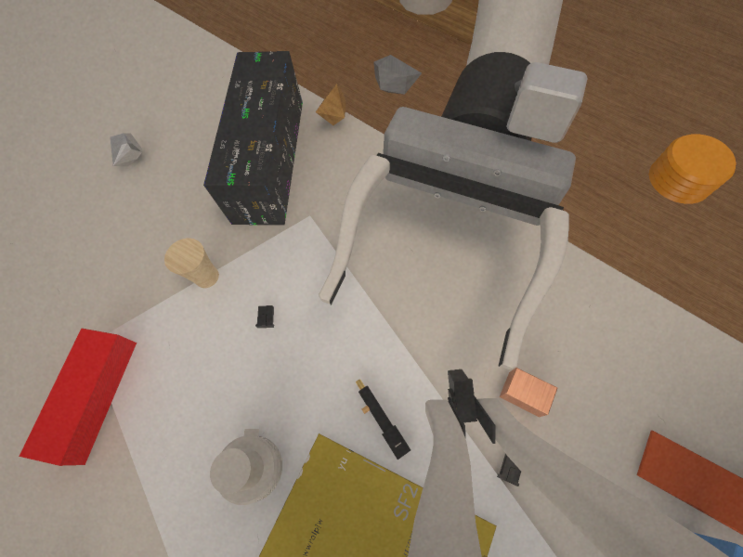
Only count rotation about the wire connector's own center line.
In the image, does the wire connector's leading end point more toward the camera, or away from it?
Away

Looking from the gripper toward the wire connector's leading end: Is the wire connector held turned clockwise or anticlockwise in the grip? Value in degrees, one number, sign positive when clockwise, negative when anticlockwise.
-5

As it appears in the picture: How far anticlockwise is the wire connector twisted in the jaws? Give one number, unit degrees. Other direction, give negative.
+5
